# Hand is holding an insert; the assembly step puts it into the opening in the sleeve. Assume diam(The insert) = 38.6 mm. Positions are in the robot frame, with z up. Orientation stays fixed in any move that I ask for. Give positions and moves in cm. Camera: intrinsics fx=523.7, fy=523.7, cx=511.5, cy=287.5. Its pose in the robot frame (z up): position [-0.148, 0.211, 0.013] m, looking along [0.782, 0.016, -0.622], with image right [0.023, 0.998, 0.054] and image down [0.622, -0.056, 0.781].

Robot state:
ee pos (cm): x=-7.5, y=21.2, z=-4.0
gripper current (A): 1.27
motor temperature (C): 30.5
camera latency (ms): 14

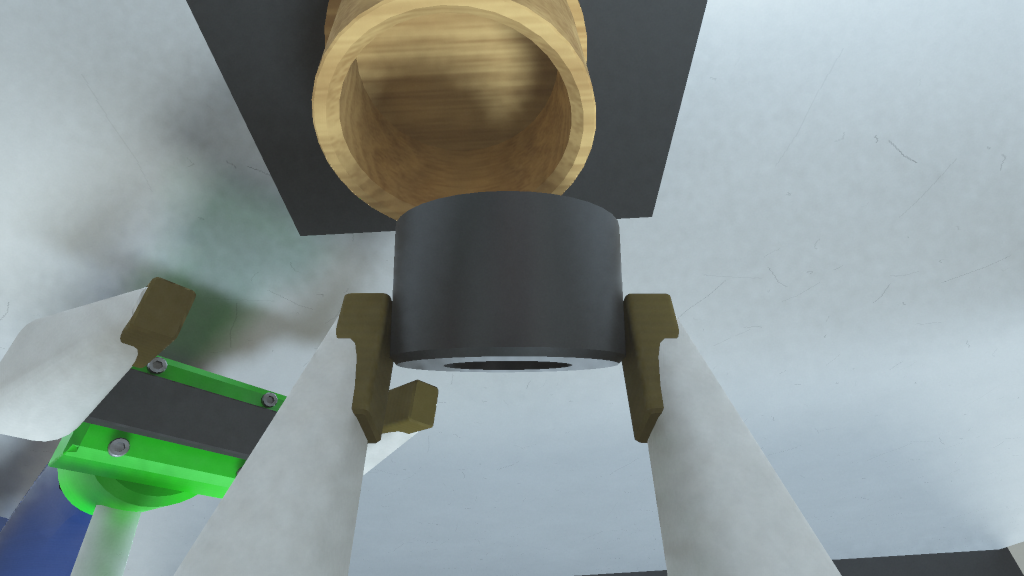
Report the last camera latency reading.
14 ms
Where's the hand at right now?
x=-7.5, y=21.2, z=-4.0
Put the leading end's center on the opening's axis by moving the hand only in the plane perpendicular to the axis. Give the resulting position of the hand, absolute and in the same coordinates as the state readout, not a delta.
x=-8.2, y=20.4, z=-4.0
